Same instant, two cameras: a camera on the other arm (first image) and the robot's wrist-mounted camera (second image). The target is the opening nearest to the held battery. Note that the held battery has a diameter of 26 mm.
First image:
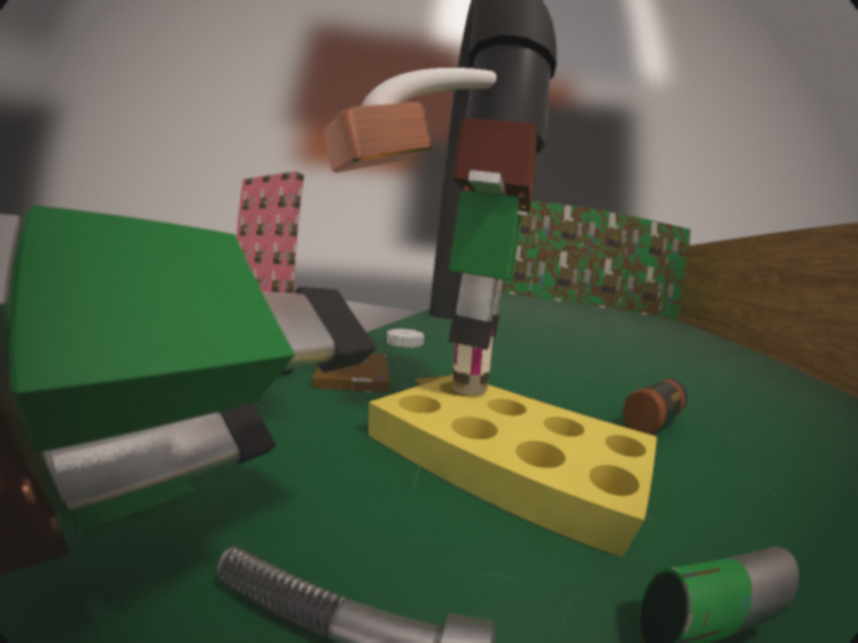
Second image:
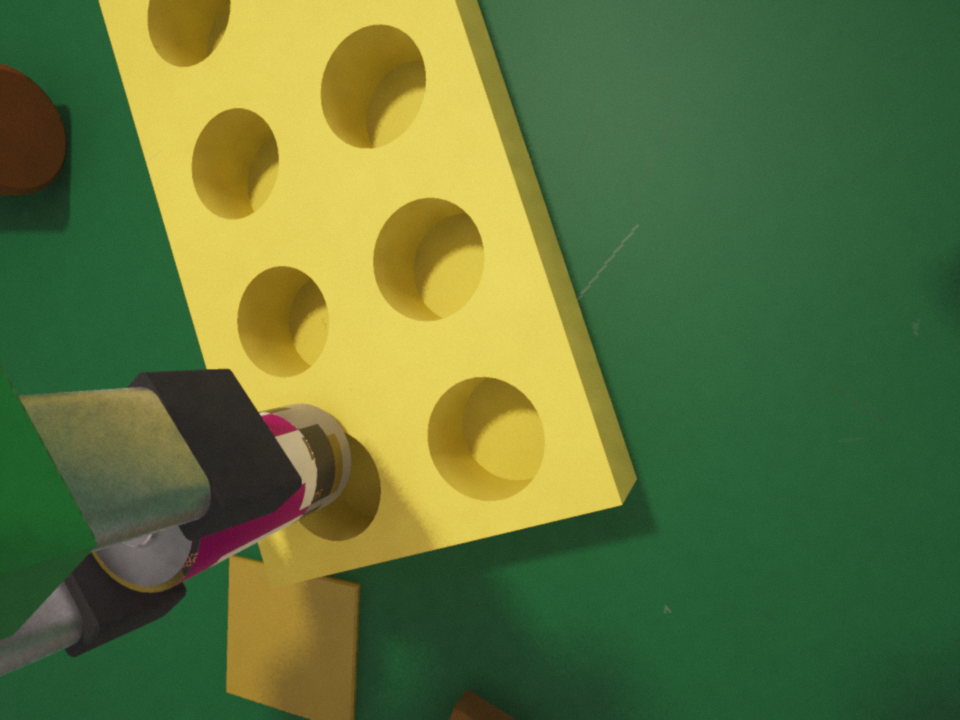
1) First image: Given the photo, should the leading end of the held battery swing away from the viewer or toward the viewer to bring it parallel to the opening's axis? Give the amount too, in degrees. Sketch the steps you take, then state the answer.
If it were straight, the held battery would be seen about 69° from end-on
It's seen about 68° from end-on
Its rear end leans 69 - 68 = 1° toward the viewer, so its leading end points away from the viewer
So: 1° toward
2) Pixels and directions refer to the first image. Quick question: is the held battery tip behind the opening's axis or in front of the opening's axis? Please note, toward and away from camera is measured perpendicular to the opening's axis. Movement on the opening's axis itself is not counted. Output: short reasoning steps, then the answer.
The first image: leading end at (469, 388), opening at (457, 388)
The second image: leading end at (304, 456), opening at (331, 485)
Let g be the gap along the axis, d the offset away from the first image's camera, and s the offset to the right in the first image
s ≈ 9.2 mm
In the first image it looks 1.4 mm out along the axis: 0.93 g + 0.37 d - 0.01 s = 1.4
In the second image it looks 3.5 mm out along the axis: 0.59 g + 0.72 d + 0.37 s = 3.5
Solving: g = 2.3 mm, d = -1.8 mm
So: in front
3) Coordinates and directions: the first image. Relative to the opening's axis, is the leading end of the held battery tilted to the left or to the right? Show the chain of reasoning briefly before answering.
Leading end at (469, 388)
20 mm back along its center line: (472, 362)
If it were straight, that would be at (473, 362)
The difference has a component of 1.5 px to the left
At about 1.4 px/mm, that's 1.5 / 1.4 = 1.1 mm
Its rear end leans asin(1.1 / 20) = 3° that way, so its leading end points to the right
So: right
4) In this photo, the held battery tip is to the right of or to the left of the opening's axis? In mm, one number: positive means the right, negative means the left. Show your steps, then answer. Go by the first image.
Leading end at (469, 388), opening at (457, 388)
Gap along the axis ≈ 2.2 mm
Pushed straight in, it lands at (469, 391)
Its miss has a component of 12.5 px to the right
Scale that way ≈ 1.36 px/mm
Offset = 12.5 / 1.36 = 9.2 mm
So: 9.2
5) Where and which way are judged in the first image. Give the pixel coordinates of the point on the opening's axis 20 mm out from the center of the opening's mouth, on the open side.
(460, 363)
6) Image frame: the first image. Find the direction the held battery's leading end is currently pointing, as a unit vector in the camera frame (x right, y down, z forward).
[-0.05, 0.98, 0.19]
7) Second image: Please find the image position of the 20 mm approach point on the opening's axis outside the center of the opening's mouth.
(277, 506)
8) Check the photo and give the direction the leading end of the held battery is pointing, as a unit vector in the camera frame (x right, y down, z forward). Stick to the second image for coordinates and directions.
[0.31, -0.08, 0.95]
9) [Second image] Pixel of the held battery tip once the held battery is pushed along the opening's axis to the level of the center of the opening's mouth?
(309, 454)
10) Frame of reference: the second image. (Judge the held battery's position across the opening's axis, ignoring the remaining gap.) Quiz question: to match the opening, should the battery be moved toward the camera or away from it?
Toward it
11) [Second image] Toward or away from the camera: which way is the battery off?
Away from the camera
